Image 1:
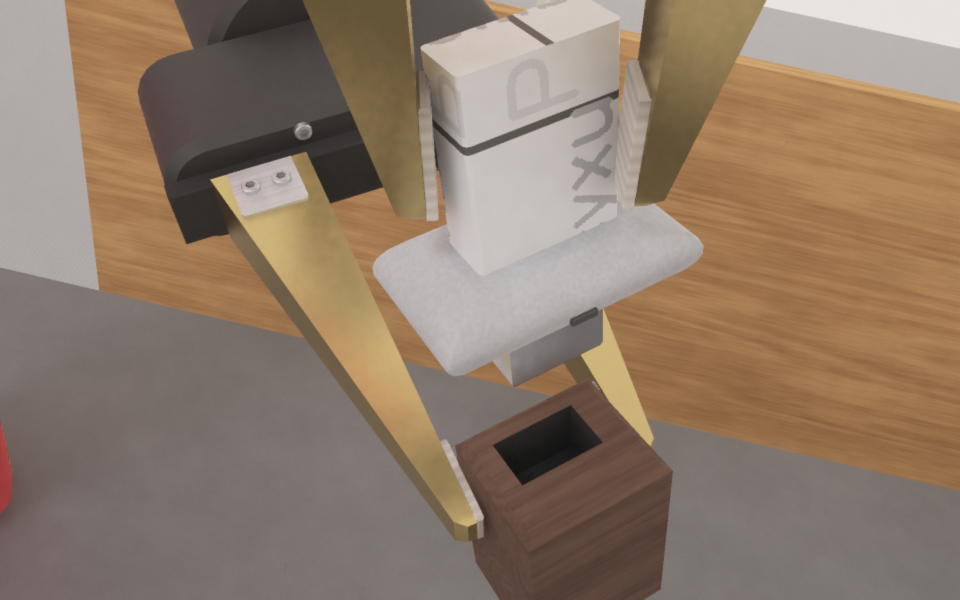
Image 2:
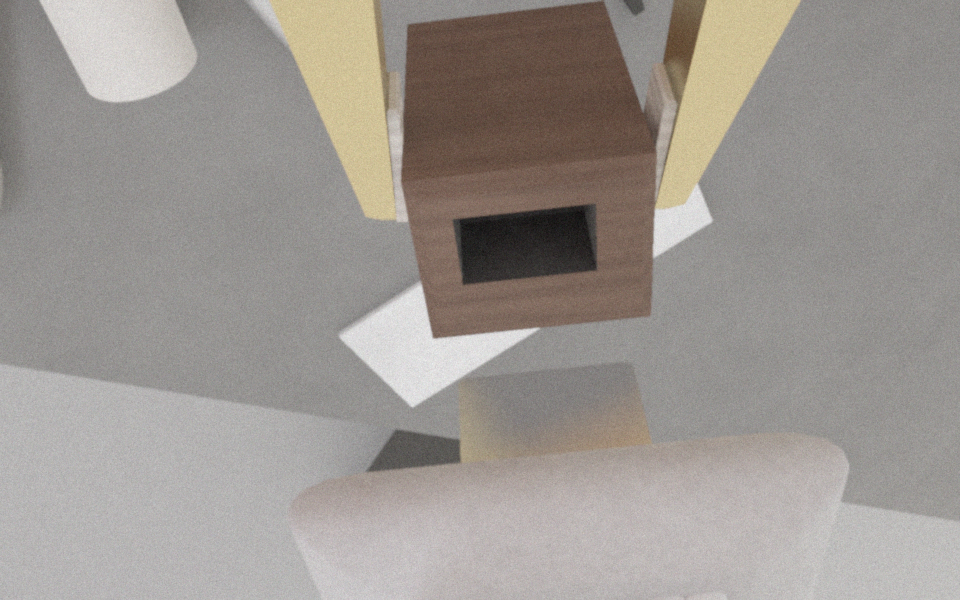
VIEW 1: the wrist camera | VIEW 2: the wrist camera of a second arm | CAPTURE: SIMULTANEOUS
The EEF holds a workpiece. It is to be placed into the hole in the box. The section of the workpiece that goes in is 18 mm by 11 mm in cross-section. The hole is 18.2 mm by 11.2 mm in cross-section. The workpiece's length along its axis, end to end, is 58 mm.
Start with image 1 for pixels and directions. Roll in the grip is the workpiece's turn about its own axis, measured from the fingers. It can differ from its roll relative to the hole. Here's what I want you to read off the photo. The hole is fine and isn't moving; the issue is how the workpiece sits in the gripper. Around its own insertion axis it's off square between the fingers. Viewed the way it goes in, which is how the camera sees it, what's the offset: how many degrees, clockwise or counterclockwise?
25.5 degrees counterclockwise
